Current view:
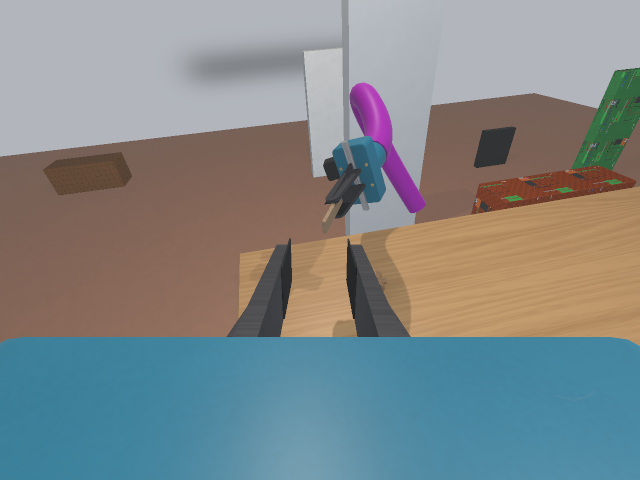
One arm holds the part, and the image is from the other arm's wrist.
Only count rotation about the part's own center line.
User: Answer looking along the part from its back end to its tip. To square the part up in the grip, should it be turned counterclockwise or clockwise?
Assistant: Clockwise
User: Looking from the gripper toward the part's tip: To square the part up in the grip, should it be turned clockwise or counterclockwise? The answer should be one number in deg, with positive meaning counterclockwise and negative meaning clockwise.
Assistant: -17
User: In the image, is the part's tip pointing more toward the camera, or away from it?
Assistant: Toward
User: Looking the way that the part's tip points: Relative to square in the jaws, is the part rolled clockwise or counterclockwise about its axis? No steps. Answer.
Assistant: Counterclockwise
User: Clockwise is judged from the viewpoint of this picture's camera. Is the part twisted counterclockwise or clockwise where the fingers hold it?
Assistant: Clockwise
